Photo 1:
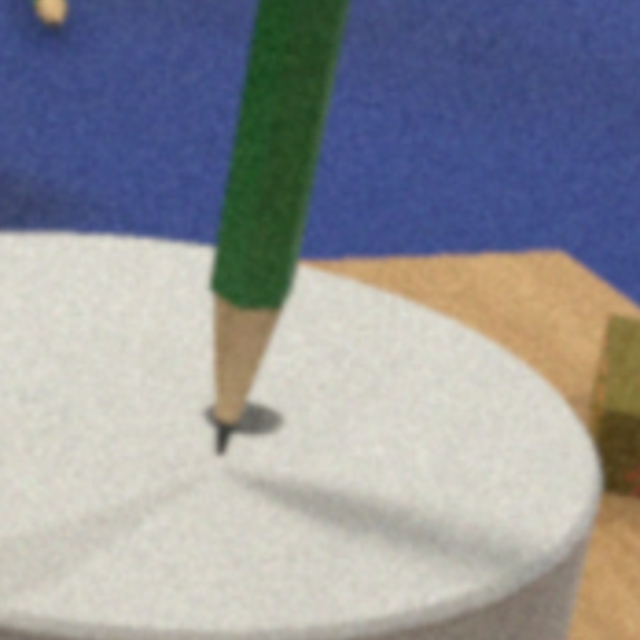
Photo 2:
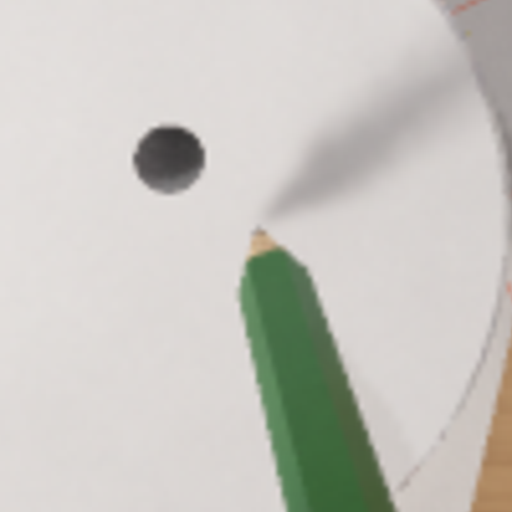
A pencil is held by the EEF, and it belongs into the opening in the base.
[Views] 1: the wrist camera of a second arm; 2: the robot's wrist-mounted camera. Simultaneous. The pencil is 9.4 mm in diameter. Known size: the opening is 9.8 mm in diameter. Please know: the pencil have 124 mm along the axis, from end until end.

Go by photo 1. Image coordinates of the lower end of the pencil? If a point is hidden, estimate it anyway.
(219, 454)
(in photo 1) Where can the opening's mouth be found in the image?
(243, 417)
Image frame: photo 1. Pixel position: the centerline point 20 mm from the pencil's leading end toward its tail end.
(249, 294)
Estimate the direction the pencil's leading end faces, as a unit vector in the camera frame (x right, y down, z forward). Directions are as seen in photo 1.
[-0.16, 0.76, 0.63]
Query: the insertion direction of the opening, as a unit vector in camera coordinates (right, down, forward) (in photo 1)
[-0.11, 0.83, 0.55]
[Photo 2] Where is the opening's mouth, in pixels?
(169, 159)
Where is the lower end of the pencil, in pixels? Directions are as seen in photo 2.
(258, 230)
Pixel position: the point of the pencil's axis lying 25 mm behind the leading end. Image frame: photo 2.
(277, 295)
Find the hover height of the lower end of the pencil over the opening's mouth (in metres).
0.002 m
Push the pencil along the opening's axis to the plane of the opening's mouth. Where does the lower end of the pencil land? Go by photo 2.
(258, 225)
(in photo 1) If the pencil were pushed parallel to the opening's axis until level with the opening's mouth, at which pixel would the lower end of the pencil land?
(217, 470)
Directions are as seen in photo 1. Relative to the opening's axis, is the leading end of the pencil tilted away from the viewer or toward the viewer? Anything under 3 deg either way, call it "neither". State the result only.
Away
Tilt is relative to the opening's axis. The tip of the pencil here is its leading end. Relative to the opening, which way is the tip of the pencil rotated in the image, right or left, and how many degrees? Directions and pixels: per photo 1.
Left, 3 degrees
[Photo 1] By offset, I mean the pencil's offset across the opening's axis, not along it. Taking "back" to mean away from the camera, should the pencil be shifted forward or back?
back
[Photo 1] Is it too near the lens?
Yes
